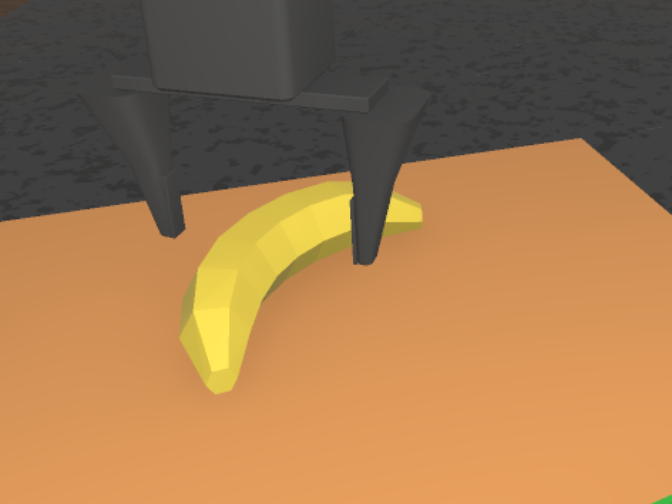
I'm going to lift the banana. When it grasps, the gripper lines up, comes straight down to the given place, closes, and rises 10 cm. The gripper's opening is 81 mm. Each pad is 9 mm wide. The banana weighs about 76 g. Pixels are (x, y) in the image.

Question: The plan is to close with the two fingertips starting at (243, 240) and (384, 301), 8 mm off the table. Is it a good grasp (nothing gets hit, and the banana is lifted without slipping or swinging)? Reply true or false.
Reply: true
